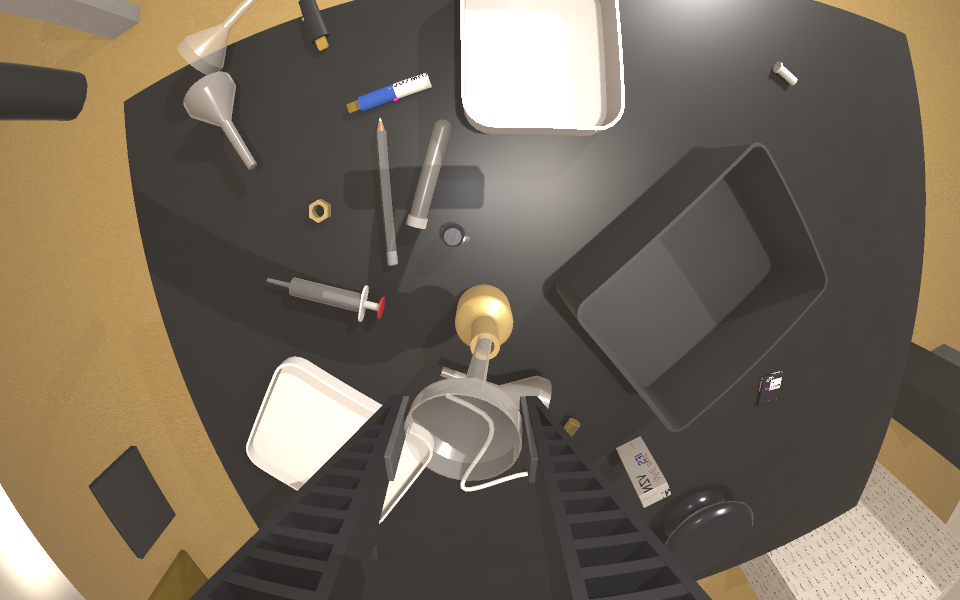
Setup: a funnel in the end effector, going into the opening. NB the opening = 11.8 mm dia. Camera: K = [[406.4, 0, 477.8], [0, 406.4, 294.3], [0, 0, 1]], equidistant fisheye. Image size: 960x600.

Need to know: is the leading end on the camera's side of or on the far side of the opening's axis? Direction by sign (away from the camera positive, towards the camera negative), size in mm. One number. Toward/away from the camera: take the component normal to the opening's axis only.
-14
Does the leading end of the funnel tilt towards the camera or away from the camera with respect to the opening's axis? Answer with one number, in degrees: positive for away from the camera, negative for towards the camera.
-5.9
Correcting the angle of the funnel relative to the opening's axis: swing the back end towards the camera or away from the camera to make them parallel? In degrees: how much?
Towards, 5.9°
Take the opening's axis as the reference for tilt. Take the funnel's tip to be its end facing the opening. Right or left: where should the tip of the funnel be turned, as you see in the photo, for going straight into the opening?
left
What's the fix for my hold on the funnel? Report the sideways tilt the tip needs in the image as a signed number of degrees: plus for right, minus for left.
-7.1°
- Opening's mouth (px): [485, 346]
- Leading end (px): [484, 339]
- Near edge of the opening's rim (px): [484, 337]
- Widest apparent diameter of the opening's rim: 19 px
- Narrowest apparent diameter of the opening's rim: 17 px
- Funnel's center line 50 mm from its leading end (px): [473, 390]
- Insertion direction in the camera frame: [0.00, -0.27, 0.96]
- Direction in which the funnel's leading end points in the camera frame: [0.12, -0.37, 0.92]
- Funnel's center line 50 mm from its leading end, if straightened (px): [486, 380]
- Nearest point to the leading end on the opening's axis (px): [485, 362]
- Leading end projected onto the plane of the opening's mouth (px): [484, 325]
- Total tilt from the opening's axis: 9.2°
